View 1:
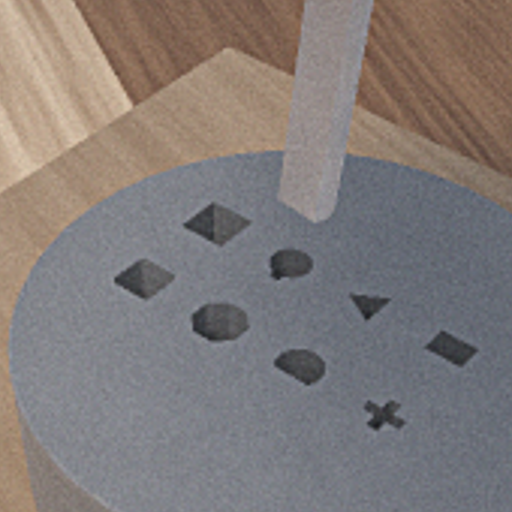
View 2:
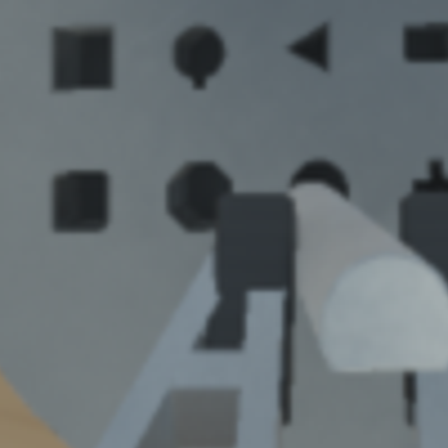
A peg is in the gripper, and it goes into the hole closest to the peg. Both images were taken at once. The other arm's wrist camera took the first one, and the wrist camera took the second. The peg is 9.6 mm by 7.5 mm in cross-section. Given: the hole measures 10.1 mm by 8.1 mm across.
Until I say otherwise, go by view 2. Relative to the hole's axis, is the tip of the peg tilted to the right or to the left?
left
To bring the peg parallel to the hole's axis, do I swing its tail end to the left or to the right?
left
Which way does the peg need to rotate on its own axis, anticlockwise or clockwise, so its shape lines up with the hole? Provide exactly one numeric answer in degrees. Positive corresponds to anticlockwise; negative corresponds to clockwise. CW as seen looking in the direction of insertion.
2.4
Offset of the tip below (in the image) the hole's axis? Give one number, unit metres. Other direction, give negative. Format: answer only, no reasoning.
0.001
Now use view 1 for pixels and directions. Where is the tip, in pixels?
(306, 204)
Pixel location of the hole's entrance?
(299, 367)
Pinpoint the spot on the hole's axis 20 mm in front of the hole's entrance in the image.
(305, 287)
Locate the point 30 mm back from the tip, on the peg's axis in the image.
(331, 46)
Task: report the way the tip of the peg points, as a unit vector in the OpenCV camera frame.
[-0.12, 0.58, 0.81]
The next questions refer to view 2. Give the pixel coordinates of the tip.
(311, 220)
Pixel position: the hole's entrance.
(318, 191)
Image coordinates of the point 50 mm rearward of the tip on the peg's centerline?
(344, 265)
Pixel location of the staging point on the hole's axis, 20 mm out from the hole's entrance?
(315, 200)
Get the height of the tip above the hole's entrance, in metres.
0.039 m
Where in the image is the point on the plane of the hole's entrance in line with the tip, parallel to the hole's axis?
(318, 199)
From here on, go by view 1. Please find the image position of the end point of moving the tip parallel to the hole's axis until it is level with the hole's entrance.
(295, 370)
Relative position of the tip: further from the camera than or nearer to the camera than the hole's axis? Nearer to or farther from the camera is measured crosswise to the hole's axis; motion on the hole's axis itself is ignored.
nearer
